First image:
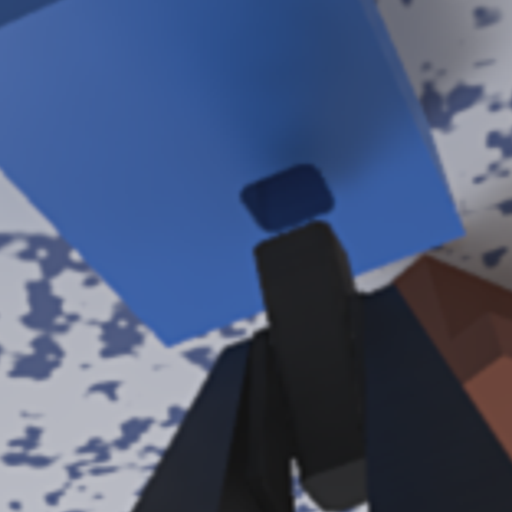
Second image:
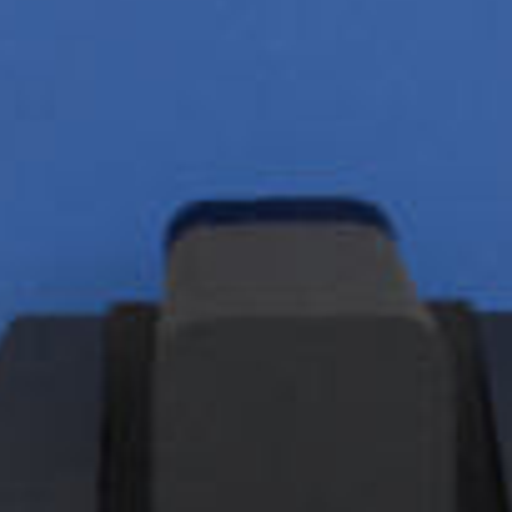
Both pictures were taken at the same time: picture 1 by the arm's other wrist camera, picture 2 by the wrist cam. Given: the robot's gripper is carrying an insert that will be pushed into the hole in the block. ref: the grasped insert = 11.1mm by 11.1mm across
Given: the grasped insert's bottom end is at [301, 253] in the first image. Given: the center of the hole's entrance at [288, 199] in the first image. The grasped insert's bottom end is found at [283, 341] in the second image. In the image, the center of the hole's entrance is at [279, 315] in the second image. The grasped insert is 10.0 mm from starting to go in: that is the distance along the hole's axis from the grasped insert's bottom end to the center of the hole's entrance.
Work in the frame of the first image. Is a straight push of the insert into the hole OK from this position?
Yes. It's lined up and straight, so push it straight in.

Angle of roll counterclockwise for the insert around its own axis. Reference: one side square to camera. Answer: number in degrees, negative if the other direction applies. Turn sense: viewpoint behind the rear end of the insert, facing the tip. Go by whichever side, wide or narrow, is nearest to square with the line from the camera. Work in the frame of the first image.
13
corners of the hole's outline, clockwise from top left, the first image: [234, 190], [312, 159], [340, 208], [266, 237]
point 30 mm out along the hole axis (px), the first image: [328, 376]
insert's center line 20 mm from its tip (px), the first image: [329, 376]
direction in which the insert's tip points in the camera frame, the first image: [-0.18, -0.79, 0.59]
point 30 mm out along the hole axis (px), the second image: [295, 405]
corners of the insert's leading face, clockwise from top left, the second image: [164, 225], [401, 223], [401, 457], [166, 459]
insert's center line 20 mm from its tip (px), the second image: [293, 404]
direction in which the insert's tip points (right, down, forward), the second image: [-0.01, -0.12, 0.99]
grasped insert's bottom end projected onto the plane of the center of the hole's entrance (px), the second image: [278, 315]
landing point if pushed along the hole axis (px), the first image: [288, 199]
